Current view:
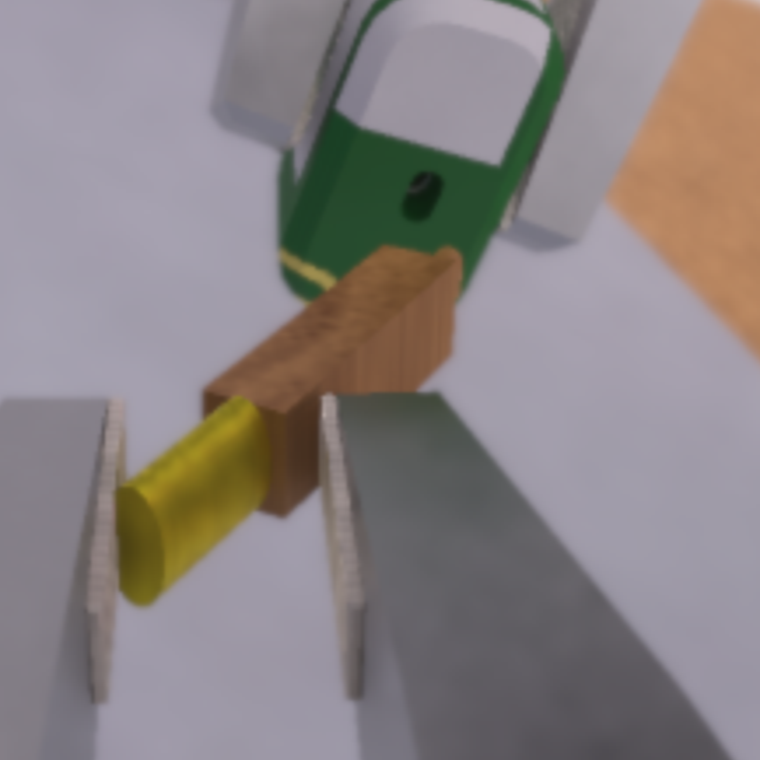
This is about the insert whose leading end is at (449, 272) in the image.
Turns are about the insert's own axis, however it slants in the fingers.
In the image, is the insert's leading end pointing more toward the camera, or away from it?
away
